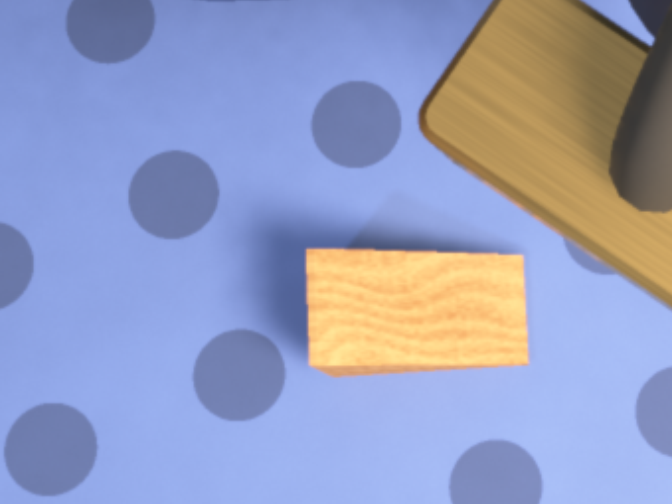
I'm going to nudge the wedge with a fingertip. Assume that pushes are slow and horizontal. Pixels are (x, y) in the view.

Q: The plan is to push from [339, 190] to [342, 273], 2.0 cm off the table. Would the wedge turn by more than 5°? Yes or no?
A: Yes
